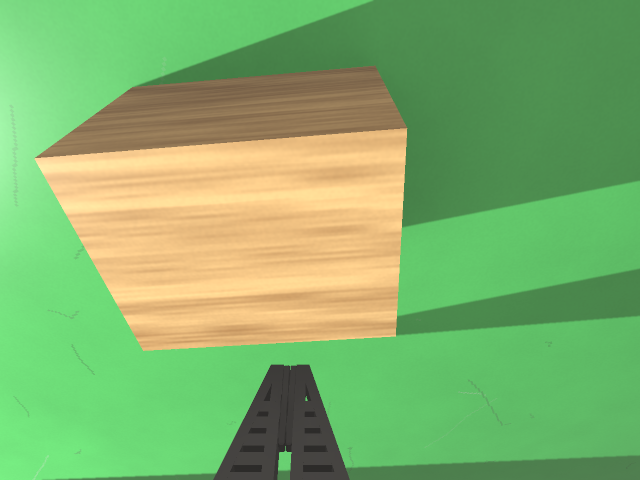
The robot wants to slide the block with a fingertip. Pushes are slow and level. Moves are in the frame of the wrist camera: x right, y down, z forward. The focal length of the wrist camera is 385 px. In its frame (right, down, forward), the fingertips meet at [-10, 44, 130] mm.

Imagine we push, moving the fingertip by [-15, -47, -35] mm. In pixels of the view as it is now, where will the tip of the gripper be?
[217, 226]

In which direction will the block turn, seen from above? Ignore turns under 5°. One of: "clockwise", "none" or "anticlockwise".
clockwise

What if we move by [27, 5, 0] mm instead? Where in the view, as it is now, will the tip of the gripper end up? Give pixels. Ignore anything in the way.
[369, 383]
